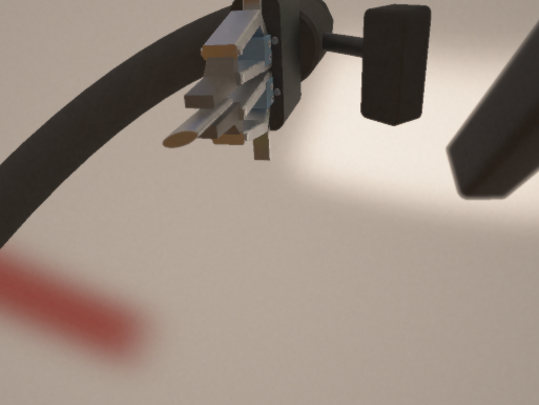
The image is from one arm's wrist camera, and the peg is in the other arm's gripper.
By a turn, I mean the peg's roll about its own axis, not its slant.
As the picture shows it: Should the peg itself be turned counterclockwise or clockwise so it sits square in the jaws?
Clockwise
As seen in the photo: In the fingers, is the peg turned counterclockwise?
Yes
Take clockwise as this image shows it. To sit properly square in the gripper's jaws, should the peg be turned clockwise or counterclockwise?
Clockwise
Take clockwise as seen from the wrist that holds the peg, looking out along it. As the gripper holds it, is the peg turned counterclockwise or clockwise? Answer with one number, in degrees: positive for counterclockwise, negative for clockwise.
-18.2
